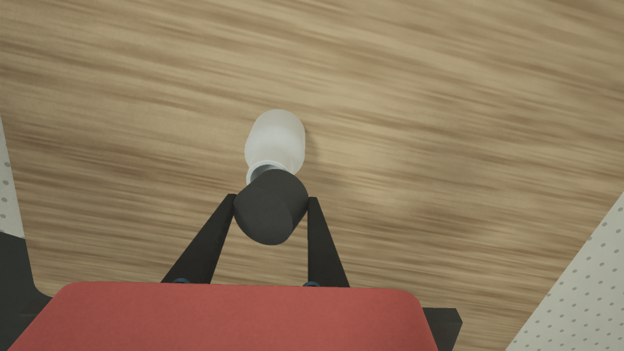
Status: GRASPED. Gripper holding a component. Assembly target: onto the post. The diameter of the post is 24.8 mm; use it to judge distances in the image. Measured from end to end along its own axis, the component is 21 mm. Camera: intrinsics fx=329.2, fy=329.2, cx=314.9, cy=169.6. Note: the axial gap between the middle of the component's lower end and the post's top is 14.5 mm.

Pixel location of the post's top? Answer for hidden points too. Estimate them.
(268, 181)

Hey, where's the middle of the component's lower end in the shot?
(281, 196)

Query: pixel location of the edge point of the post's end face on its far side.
(266, 199)

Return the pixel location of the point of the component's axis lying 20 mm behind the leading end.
(262, 216)

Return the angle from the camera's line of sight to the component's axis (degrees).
39.0°

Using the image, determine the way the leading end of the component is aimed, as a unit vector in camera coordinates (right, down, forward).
[0.34, -0.40, 0.85]

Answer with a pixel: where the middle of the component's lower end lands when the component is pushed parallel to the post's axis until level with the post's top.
(283, 182)

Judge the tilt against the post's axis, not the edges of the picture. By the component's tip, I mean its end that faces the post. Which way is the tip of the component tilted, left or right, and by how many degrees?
Right, 21.1 degrees

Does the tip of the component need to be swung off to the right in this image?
No.

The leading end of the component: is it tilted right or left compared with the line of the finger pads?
Right

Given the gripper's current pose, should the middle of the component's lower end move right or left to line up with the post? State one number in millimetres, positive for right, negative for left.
-7.7
